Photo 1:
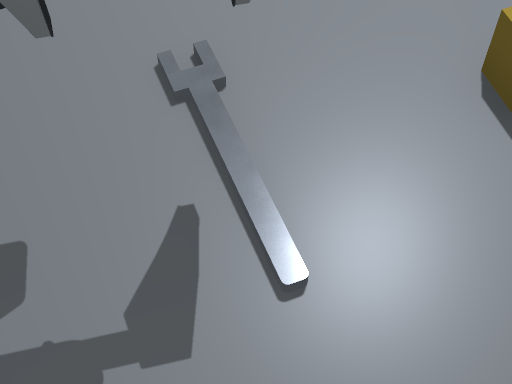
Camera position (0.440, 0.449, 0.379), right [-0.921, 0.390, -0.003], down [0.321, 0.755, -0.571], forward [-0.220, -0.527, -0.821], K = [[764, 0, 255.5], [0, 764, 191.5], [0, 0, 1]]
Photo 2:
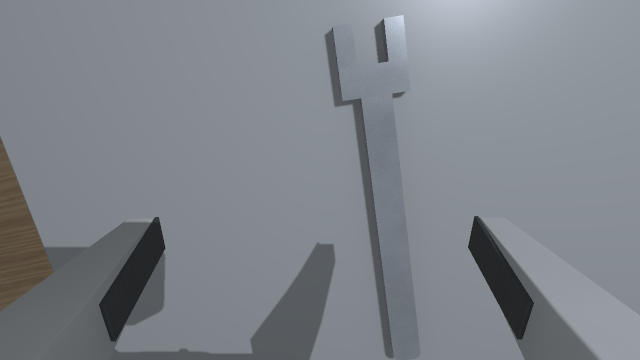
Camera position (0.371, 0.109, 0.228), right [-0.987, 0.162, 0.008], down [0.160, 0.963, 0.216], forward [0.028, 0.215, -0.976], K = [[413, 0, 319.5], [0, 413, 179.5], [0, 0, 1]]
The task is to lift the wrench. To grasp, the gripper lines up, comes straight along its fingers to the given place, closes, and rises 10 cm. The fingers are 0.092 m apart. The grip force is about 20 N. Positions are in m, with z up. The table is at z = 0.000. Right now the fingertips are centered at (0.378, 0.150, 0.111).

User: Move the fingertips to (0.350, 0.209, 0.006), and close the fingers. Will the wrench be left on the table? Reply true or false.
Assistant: false

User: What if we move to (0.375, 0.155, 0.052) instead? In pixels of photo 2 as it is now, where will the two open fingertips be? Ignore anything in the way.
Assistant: (219, 197) and (429, 196)

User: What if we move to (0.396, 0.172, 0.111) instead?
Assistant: (124, 306) and (420, 305)

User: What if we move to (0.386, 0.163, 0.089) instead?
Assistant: (173, 249) and (430, 248)

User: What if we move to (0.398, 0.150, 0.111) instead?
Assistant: (98, 242) and (405, 242)
